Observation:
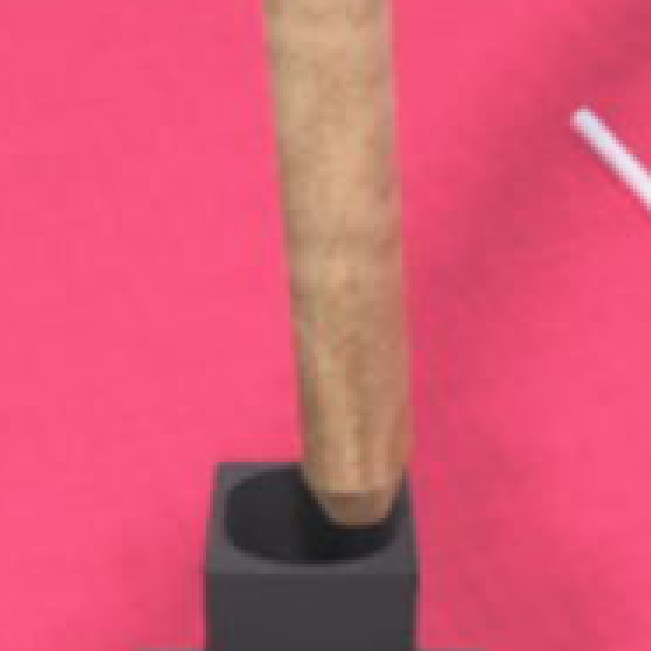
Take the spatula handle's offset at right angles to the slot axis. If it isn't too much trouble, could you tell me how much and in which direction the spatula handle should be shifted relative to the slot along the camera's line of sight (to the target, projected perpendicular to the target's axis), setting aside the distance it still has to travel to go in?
3 mm away from the camera
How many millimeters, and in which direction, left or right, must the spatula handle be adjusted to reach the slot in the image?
4 mm, left
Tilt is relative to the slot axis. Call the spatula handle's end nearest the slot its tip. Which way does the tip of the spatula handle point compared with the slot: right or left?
Right
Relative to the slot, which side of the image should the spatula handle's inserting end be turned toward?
Left
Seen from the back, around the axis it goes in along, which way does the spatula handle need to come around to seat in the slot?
Counterclockwise
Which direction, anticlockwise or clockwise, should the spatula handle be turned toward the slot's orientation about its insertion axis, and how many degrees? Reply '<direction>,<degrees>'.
anticlockwise,11
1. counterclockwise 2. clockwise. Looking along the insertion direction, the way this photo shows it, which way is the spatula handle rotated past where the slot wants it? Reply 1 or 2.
2
